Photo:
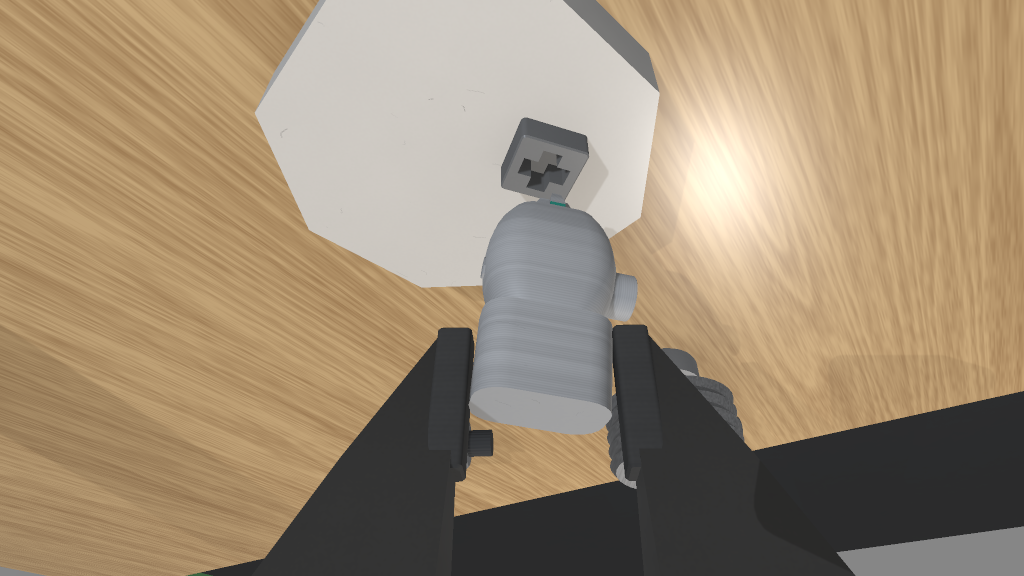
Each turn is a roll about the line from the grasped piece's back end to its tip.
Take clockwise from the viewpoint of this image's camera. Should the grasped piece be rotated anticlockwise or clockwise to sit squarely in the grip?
Anticlockwise

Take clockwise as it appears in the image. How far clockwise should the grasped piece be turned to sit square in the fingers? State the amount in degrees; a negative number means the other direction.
-14

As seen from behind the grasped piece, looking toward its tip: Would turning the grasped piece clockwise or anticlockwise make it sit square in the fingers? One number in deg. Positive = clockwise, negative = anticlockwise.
-14

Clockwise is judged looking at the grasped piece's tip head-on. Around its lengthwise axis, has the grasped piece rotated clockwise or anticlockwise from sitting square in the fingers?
Anticlockwise
